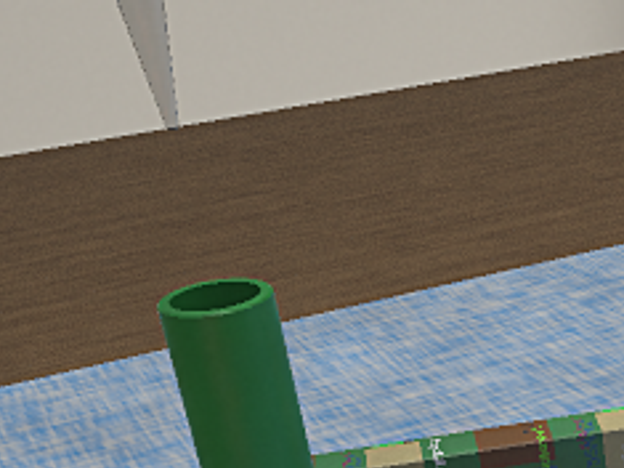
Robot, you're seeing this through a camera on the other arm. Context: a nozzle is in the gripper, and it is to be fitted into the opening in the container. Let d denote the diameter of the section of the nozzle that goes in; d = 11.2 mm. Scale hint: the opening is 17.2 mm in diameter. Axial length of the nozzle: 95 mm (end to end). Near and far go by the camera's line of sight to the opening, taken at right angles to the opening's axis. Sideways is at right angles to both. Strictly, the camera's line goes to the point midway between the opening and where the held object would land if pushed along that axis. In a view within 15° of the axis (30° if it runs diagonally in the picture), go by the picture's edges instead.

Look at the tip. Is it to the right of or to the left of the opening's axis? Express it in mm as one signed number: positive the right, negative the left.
-0.1

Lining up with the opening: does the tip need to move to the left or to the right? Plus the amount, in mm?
0.1 mm right

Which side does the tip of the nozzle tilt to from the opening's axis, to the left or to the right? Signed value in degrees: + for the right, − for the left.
0.2

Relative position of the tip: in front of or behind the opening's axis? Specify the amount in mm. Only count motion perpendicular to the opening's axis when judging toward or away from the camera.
1.2 mm behind

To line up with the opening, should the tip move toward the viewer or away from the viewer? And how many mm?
1.2 mm toward
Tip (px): (173, 129)
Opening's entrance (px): (215, 296)
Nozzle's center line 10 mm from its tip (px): (158, 72)
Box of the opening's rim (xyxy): [168, 281, 260, 311]
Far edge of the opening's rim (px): (211, 283)
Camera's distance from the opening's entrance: 32.2 cm
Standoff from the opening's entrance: 31.1 mm
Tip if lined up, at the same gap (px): (173, 130)
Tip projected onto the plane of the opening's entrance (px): (214, 294)
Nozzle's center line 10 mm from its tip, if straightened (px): (158, 72)
